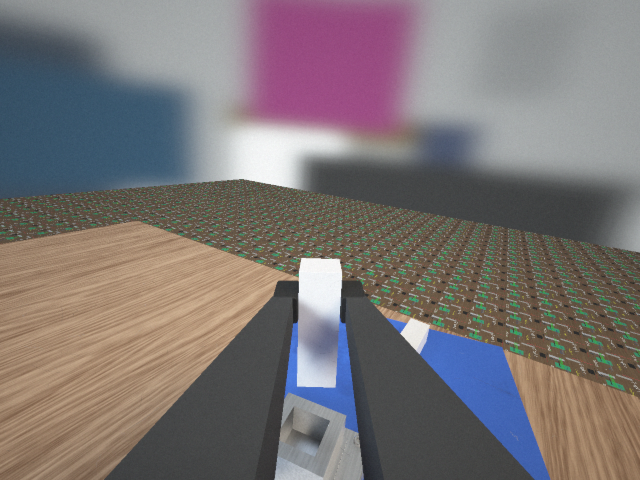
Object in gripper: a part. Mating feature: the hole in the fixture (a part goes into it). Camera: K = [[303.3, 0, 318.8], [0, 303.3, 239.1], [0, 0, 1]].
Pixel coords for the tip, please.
[316, 374]
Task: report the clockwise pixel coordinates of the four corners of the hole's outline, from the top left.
[294, 405], [330, 420], [314, 456], [274, 438]
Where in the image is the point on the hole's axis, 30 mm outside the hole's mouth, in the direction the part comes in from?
[308, 377]
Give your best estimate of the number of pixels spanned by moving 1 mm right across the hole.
2.2
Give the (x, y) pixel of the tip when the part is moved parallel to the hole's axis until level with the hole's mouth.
[312, 409]
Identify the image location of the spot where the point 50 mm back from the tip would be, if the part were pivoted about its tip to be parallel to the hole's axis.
[325, 278]
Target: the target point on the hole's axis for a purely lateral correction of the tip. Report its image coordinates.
[306, 391]
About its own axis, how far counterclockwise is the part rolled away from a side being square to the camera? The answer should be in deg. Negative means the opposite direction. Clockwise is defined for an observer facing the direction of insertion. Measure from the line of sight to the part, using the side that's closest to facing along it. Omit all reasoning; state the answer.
1
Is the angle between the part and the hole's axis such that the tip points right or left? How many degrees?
right, 3°
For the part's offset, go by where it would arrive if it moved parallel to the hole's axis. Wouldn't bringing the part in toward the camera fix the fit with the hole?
Yes
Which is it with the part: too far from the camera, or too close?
Too far from the camera, 11.1 mm.
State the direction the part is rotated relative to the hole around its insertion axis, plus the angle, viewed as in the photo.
counterclockwise, 22°
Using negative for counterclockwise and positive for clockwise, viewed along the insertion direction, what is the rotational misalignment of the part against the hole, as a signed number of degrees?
-22°
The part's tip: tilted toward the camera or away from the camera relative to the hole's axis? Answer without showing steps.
toward
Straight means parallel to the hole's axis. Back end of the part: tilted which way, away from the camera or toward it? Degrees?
Away from the camera, 3°
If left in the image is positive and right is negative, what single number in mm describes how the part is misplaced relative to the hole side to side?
-3.6 mm
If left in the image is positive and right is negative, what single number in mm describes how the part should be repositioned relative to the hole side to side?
+3.6 mm
